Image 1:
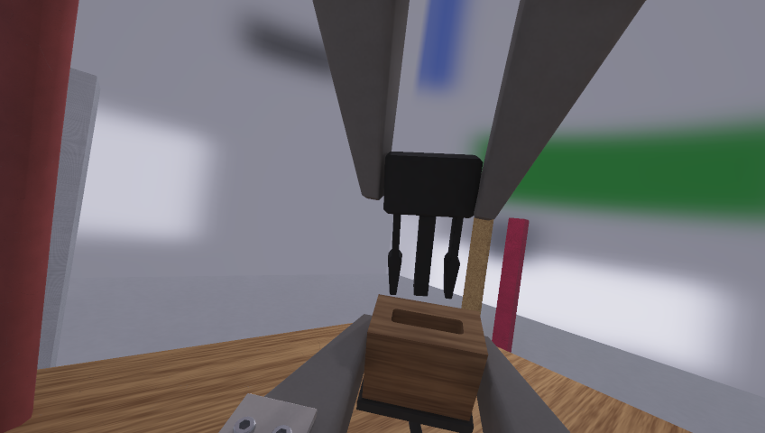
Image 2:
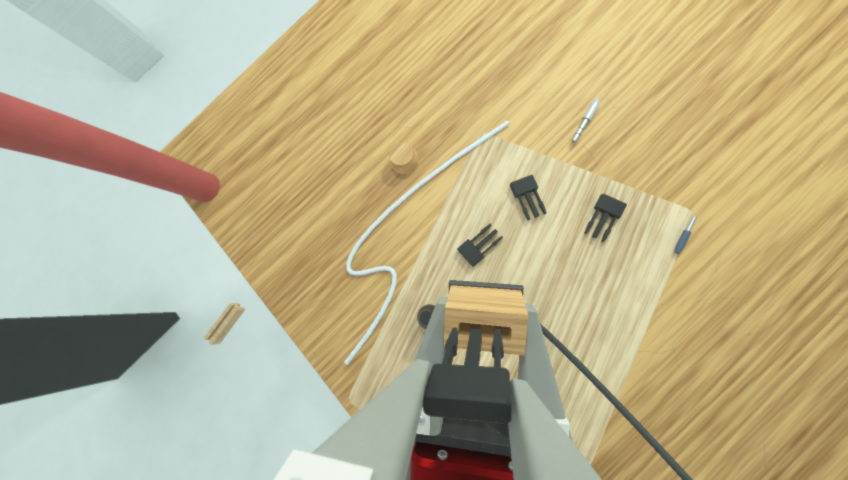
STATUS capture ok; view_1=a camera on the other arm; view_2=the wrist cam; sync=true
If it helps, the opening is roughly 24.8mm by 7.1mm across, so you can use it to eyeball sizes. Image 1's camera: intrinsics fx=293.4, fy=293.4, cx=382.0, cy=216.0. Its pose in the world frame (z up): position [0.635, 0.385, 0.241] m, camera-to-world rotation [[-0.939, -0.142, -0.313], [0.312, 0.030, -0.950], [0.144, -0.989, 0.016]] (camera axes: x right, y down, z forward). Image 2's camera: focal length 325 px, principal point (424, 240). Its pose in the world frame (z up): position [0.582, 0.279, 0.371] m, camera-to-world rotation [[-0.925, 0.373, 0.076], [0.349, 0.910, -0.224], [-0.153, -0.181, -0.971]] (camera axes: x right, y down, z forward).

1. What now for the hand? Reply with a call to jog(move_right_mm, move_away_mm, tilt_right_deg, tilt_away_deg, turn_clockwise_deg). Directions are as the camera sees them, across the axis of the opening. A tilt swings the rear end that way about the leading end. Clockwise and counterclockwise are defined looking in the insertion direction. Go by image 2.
jog(3.7, 3.3, 3, 0, 6)
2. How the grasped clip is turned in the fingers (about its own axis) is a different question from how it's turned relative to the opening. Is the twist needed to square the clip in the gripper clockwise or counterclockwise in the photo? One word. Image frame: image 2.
clockwise
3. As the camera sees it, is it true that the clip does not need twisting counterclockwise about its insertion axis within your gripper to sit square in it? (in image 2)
Yes
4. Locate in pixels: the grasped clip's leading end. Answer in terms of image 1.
(420, 291)
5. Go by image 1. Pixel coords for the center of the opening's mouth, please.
(427, 321)
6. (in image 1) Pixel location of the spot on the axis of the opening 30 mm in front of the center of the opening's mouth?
(440, 244)
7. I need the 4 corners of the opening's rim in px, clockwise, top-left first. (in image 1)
(393, 308), (462, 320), (464, 335), (390, 321)
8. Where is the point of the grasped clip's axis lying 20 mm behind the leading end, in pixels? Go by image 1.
(425, 240)
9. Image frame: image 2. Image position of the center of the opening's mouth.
(484, 331)
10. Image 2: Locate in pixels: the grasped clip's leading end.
(476, 334)
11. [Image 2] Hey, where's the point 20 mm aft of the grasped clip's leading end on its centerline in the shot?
(472, 359)
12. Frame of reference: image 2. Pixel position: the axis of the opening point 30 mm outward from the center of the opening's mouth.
(484, 369)
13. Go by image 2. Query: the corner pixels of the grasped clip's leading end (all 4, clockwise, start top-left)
(452, 327), (500, 329), (500, 341), (453, 339)
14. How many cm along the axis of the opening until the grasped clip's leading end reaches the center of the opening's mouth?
0.94 cm
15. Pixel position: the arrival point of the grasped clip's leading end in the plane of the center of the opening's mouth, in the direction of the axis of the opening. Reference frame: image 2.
(476, 324)
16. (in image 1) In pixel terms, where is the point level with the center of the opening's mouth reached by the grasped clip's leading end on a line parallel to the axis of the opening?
(416, 313)
